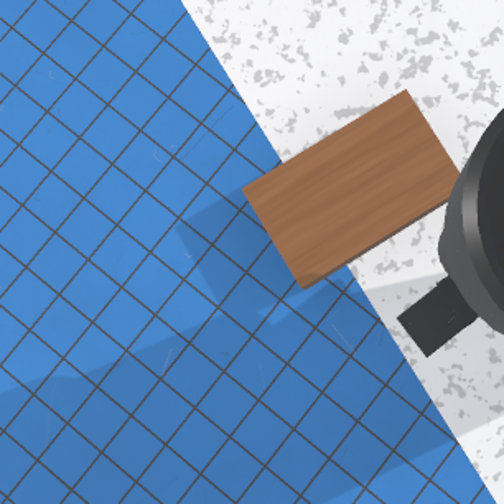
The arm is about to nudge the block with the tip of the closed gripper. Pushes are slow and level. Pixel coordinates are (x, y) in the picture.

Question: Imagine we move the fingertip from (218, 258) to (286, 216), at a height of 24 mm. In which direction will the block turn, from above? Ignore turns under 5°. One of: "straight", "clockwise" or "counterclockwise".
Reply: straight
